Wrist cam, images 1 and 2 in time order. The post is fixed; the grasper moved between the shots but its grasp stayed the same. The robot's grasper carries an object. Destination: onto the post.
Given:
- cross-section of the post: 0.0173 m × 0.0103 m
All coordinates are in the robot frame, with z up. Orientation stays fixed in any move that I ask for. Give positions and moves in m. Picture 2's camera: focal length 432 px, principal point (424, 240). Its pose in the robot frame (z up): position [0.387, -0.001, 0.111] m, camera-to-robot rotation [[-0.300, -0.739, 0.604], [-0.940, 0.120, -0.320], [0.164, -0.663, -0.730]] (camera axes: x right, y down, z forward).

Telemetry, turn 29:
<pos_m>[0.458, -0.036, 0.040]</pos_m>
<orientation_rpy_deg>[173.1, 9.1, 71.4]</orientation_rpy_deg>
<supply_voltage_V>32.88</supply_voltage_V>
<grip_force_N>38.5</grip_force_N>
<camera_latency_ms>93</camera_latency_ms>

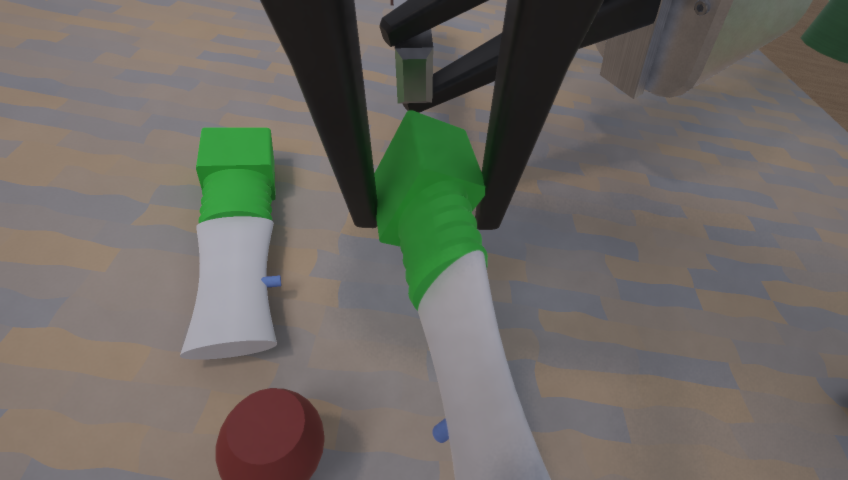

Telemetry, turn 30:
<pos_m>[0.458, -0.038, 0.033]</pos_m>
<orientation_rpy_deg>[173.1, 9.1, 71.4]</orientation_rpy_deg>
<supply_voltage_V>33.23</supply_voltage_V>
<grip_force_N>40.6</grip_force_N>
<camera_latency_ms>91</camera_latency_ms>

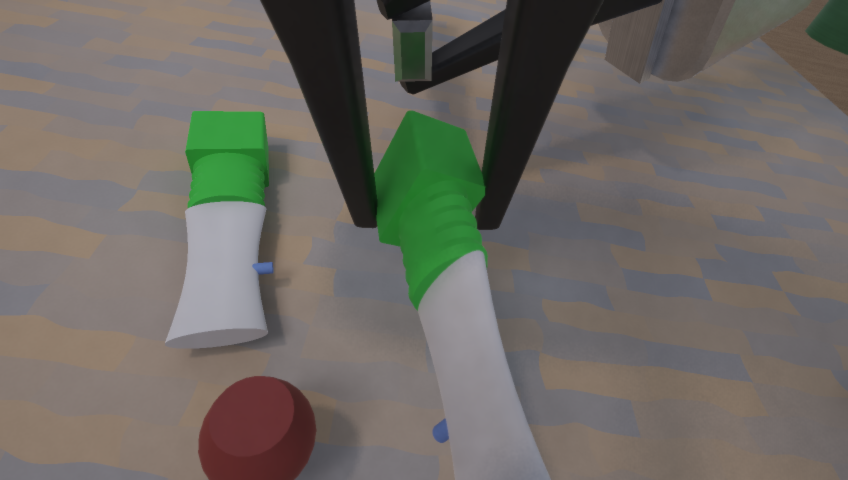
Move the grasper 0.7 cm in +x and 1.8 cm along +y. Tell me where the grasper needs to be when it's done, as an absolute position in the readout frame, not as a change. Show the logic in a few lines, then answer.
Now at [0.458, -0.038, 0.033]
Move by [0.007, 0.018, 0.000]
x: 0.458 + 0.007 = 0.465
y: -0.038 + 0.018 = -0.020
z: 0.033 + 0.000 = 0.033
Final answer: [0.465, -0.020, 0.033]

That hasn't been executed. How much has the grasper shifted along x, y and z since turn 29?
[0.000, -0.002, -0.007]
